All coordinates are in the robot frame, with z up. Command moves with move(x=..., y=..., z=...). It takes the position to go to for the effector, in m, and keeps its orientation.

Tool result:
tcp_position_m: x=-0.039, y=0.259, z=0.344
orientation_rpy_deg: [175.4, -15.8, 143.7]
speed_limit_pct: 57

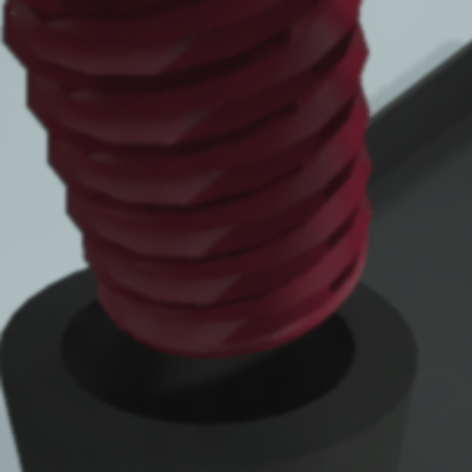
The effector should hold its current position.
move(x=-0.039, y=0.259, z=0.344)
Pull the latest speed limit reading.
57%
